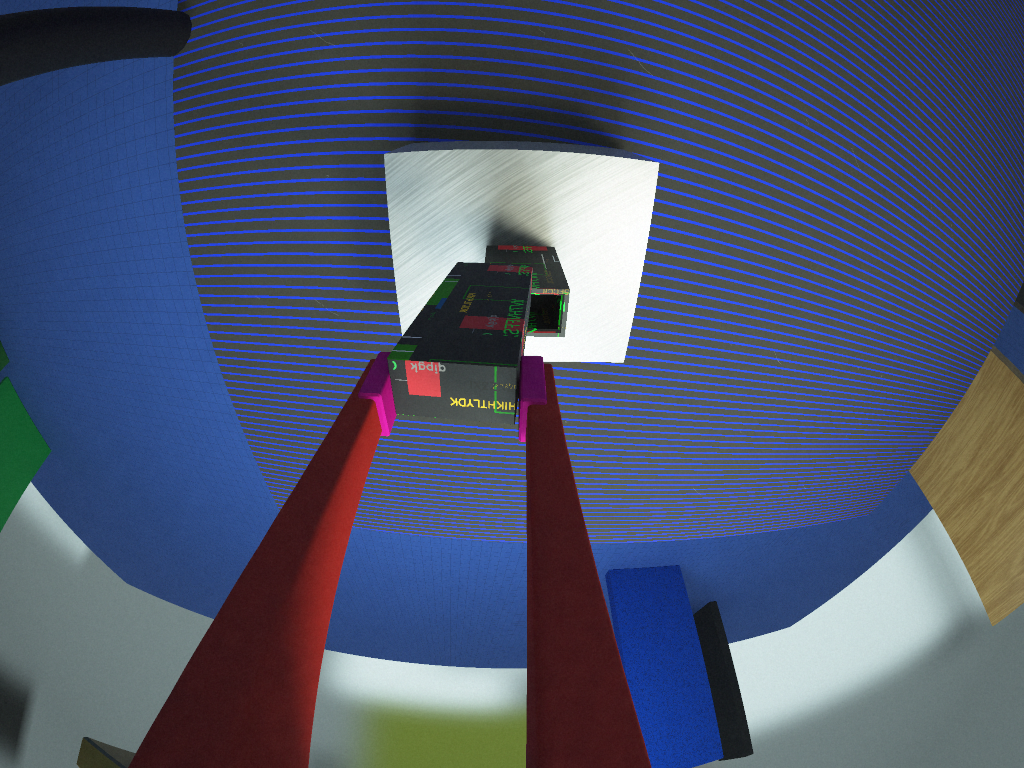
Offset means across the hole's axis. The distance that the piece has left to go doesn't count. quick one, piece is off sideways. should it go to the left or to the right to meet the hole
to the right
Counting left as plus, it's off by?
12.3 mm
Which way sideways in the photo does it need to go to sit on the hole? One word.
right
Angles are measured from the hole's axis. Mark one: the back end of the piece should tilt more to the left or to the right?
right
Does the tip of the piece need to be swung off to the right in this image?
No.
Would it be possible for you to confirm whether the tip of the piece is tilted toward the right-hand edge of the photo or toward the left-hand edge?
It is tilted toward the right-hand edge.
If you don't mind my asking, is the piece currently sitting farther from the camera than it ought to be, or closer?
closer
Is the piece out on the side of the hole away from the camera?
No
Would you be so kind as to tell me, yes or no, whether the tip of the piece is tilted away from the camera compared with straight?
Yes
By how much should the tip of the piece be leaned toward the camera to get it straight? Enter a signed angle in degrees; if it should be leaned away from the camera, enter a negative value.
5°
